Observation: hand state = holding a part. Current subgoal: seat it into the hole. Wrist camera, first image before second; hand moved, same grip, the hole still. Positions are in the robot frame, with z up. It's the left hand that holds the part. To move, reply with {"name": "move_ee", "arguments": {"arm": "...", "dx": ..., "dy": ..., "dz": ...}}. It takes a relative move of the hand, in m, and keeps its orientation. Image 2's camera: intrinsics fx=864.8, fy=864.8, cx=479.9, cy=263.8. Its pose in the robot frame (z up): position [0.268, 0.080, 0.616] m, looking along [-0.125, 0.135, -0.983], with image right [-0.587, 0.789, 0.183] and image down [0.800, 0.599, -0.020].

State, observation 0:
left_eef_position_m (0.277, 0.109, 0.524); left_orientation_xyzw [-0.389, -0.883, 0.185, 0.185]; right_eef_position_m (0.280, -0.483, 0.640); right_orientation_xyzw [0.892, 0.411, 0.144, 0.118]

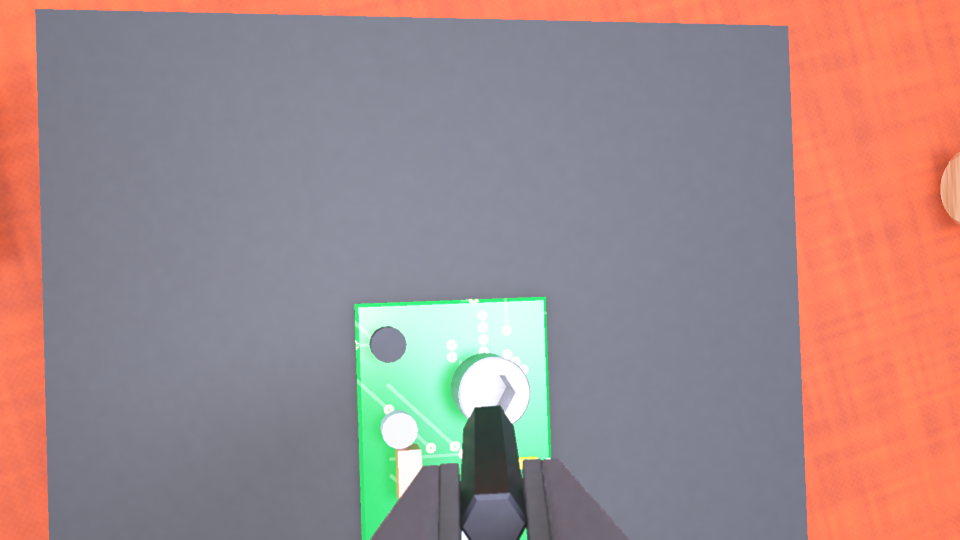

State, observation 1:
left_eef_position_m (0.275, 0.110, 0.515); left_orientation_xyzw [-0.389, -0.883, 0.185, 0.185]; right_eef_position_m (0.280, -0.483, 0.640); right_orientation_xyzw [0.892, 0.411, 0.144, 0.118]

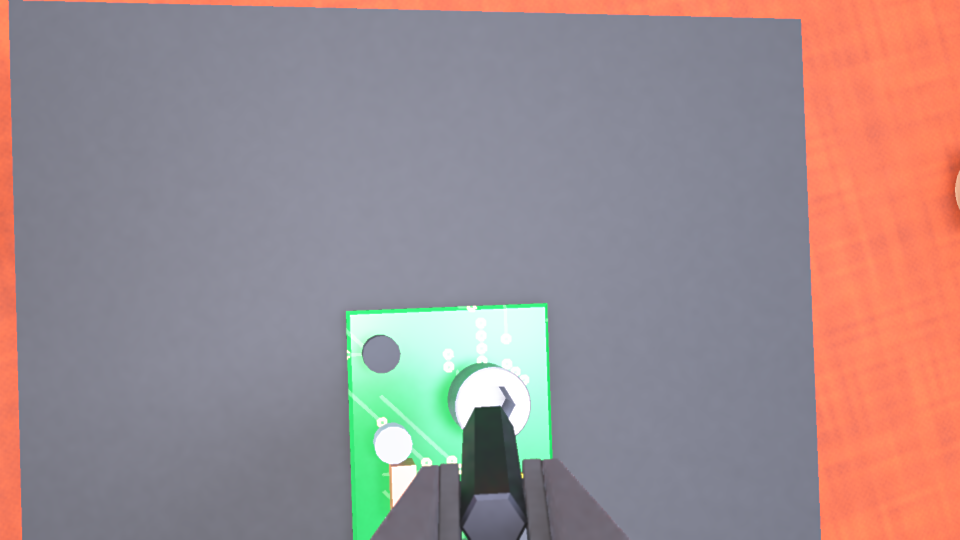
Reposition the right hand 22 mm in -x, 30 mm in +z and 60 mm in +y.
{"name": "move_ee", "arguments": {"arm": "right", "dx": -0.022, "dy": 0.060, "dz": 0.030}}
